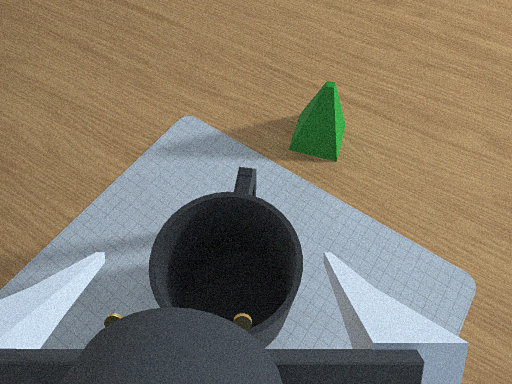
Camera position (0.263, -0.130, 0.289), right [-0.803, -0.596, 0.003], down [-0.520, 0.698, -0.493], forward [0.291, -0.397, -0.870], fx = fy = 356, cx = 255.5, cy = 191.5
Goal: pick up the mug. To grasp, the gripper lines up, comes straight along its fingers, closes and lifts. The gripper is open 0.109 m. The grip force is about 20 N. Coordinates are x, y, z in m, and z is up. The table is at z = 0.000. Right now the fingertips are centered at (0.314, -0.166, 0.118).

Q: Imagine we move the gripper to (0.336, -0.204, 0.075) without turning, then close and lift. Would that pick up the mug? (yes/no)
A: yes
